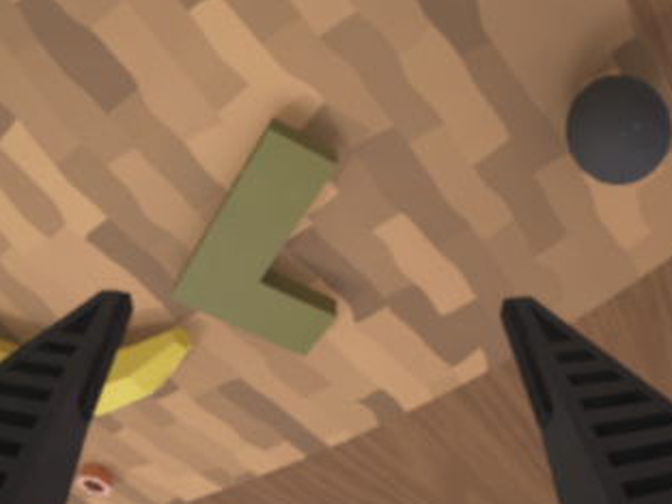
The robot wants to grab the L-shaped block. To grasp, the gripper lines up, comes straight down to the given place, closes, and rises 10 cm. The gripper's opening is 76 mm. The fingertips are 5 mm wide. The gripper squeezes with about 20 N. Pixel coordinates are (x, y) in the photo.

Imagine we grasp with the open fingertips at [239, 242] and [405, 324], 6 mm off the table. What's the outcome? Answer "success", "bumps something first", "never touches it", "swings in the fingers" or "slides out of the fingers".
bumps something first
